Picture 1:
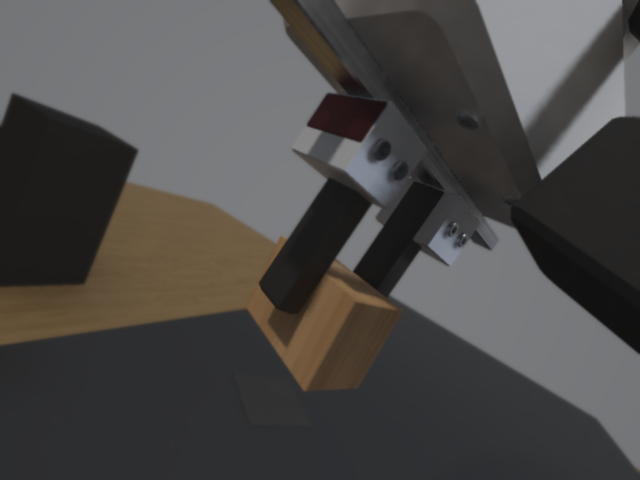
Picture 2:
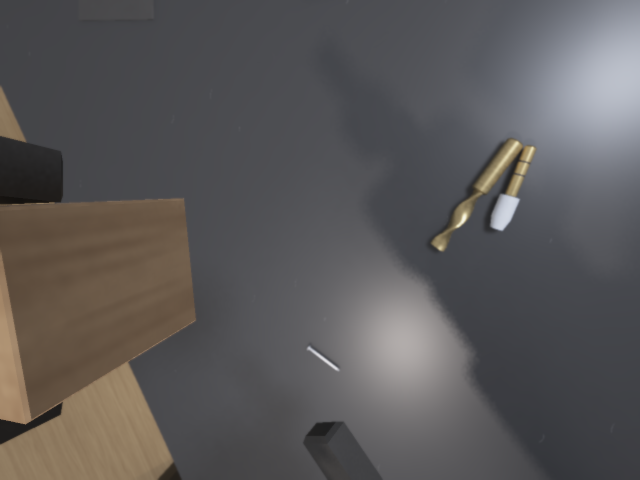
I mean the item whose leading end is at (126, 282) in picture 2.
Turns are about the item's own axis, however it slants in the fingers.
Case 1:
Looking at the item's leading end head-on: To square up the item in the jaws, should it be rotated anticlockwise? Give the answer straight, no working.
no
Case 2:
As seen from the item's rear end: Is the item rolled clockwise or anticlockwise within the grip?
clockwise
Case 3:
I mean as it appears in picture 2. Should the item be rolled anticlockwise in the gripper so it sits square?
no
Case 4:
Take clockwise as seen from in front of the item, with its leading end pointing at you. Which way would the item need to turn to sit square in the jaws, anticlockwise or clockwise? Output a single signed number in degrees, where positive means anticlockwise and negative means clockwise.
-8.6
